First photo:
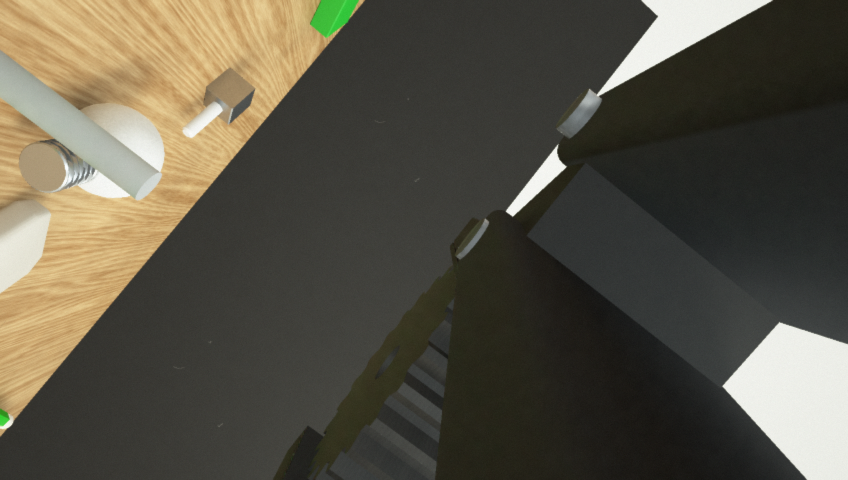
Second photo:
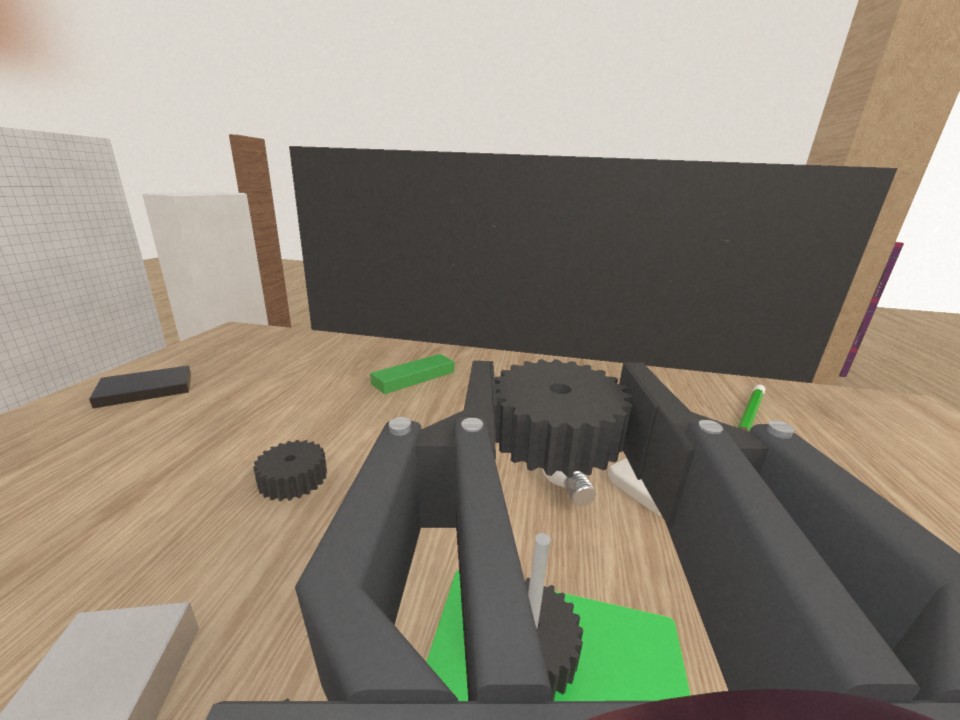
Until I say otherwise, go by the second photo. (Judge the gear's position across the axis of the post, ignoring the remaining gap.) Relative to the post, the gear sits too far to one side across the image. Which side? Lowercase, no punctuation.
left
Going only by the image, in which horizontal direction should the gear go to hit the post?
Rightward
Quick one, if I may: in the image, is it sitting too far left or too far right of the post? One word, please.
left
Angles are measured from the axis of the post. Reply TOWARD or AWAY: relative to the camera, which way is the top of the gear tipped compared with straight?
TOWARD
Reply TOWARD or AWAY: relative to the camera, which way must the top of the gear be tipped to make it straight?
AWAY
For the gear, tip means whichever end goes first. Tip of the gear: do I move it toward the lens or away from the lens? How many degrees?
Toward the lens, 2.9°
